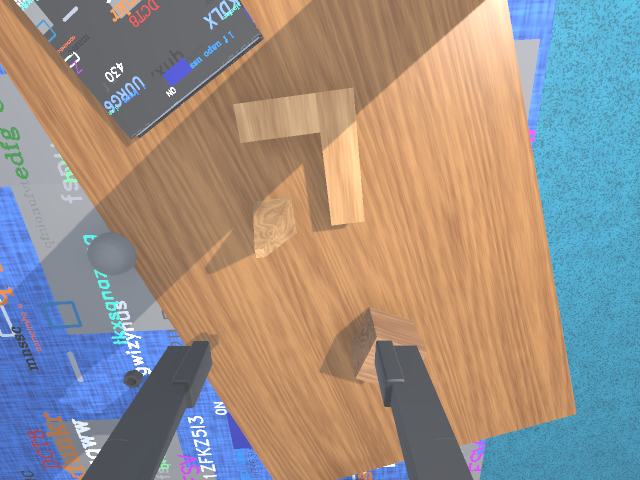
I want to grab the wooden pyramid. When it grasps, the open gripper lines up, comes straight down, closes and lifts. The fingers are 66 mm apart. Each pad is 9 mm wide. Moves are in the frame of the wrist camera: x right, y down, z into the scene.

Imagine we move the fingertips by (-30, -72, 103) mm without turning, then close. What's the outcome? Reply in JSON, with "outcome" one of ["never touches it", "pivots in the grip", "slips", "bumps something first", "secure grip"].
{"outcome": "never touches it"}

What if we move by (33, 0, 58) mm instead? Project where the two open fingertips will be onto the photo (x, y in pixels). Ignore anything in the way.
(300, 318) and (414, 318)

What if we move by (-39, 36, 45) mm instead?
(165, 390) and (288, 390)

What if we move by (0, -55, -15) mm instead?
(198, 213) and (381, 213)

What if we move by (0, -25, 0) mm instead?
(211, 290) and (375, 289)
